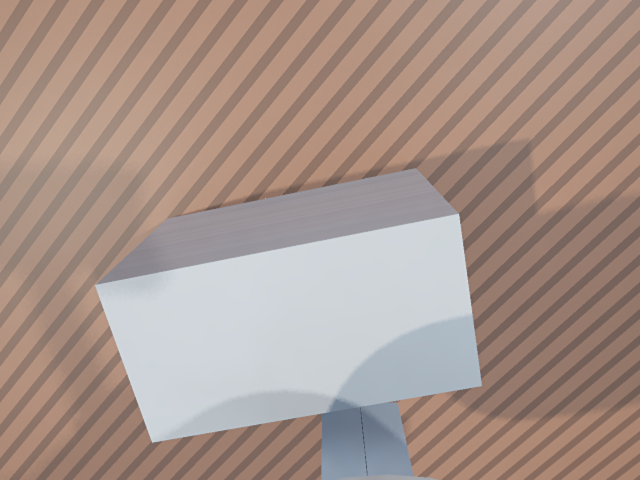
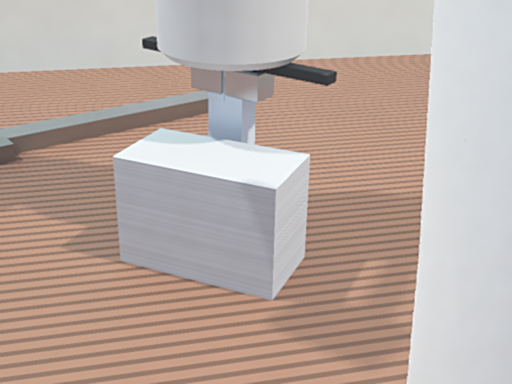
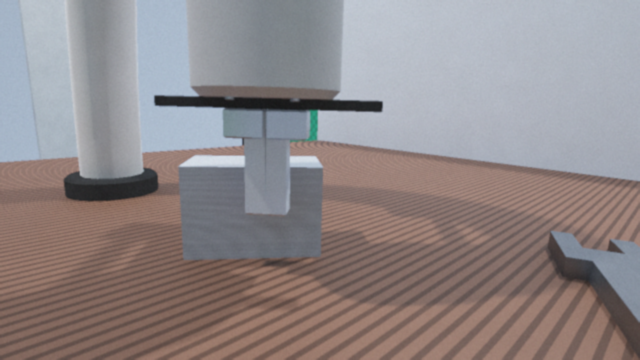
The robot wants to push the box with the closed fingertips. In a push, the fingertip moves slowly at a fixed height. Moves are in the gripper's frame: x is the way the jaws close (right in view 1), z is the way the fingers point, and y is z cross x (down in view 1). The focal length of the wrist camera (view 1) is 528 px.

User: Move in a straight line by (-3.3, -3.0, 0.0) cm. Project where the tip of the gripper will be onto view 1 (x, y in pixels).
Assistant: (250, 333)

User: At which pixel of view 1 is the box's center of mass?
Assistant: (299, 289)

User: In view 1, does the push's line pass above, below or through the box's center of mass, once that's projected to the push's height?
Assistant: Below it

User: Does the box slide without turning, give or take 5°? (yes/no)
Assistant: no

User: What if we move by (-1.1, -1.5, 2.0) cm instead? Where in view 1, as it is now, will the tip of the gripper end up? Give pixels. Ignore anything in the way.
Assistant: (324, 344)

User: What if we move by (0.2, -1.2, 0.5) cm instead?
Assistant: (363, 374)

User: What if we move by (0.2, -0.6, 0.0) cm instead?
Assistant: (366, 399)

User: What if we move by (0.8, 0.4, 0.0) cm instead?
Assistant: (383, 427)

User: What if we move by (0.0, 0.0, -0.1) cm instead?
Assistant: (359, 418)
